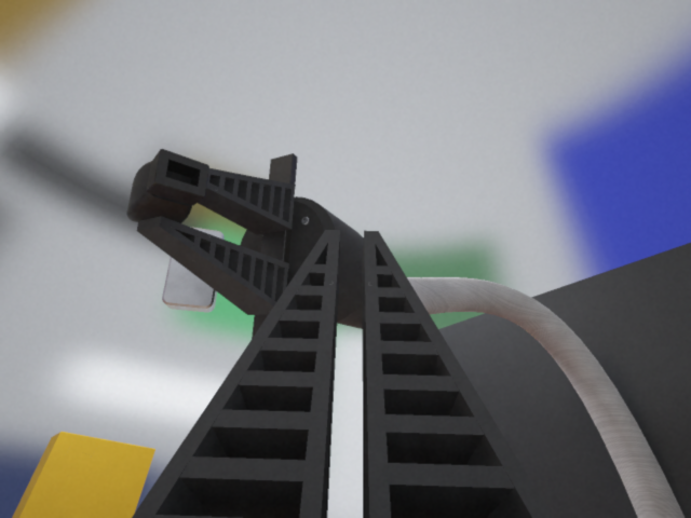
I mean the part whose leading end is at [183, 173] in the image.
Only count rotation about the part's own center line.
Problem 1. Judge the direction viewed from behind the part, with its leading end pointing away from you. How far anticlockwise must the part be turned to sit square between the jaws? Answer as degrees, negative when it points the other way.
+1
